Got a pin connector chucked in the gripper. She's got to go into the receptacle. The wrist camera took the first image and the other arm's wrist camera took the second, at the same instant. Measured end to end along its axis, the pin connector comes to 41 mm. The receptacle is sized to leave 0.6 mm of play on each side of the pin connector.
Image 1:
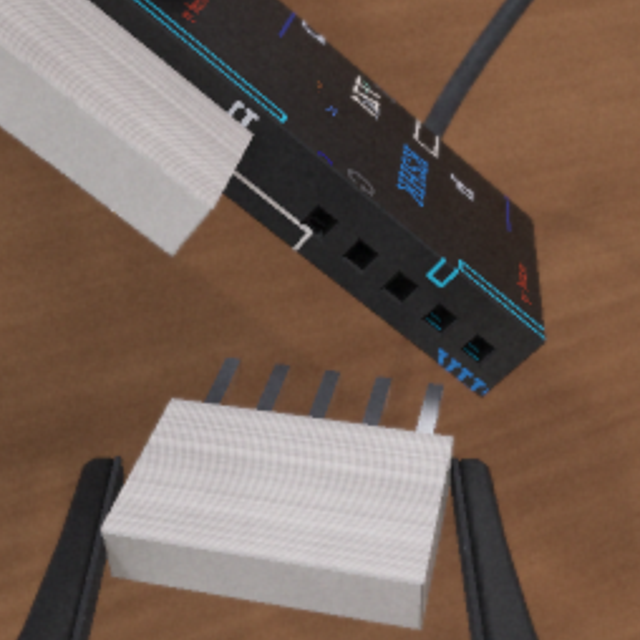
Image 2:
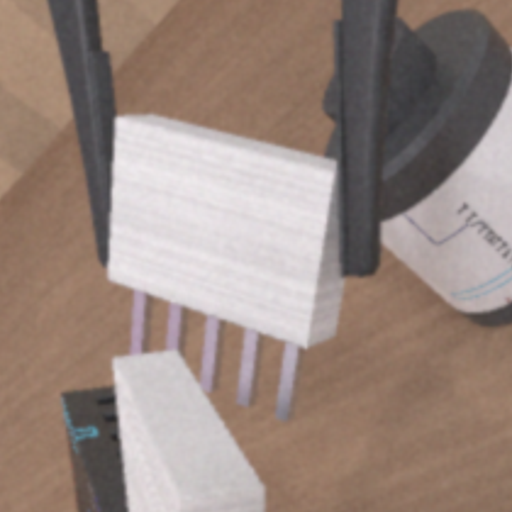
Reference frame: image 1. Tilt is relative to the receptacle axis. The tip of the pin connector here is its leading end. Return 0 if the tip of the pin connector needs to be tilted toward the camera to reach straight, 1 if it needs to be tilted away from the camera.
1

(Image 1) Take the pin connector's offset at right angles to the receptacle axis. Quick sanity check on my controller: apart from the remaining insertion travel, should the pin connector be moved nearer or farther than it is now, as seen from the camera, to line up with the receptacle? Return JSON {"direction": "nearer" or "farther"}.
{"direction": "nearer"}

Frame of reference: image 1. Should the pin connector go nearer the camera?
Yes

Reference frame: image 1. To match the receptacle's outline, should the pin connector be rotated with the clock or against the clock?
with

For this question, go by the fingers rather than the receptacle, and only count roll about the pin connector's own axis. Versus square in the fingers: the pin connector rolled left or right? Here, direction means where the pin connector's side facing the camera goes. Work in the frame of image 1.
Left
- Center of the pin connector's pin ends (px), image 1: (333, 376)
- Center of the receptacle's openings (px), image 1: (401, 289)
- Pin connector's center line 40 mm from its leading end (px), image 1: (261, 574)
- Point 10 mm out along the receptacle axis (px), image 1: (396, 321)
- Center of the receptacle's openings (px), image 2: (123, 434)
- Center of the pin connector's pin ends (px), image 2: (209, 389)
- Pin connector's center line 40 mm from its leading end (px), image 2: (235, 147)
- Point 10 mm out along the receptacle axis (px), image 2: (117, 380)
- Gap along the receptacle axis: 6 mm
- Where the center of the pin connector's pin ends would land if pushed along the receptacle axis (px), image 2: (210, 420)
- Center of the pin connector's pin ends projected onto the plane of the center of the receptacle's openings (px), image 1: (337, 356)
